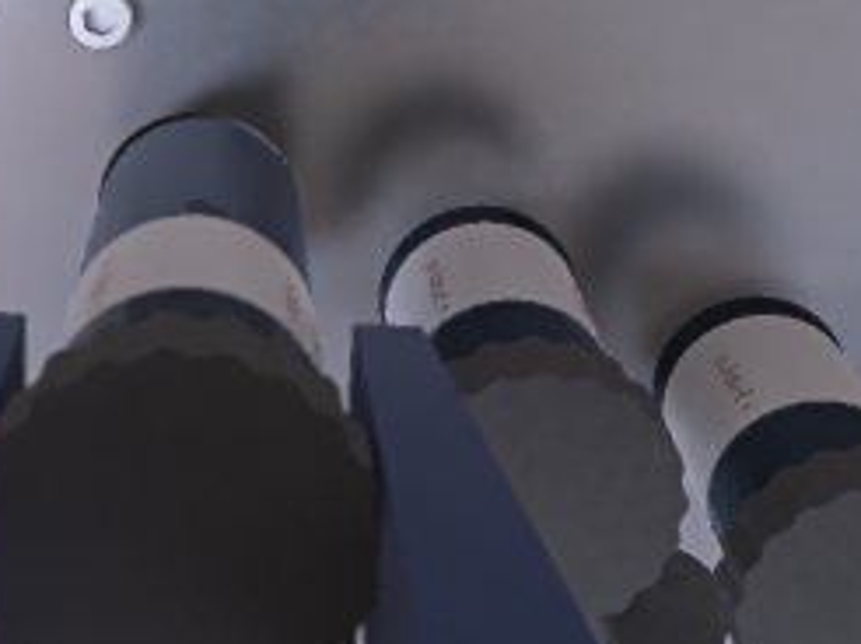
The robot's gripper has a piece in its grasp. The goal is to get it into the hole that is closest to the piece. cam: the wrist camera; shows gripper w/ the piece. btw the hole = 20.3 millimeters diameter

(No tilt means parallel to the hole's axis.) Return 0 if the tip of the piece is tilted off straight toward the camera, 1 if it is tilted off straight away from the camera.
1

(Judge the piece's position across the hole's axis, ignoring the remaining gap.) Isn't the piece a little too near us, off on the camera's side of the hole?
Yes

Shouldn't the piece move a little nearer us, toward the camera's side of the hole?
No
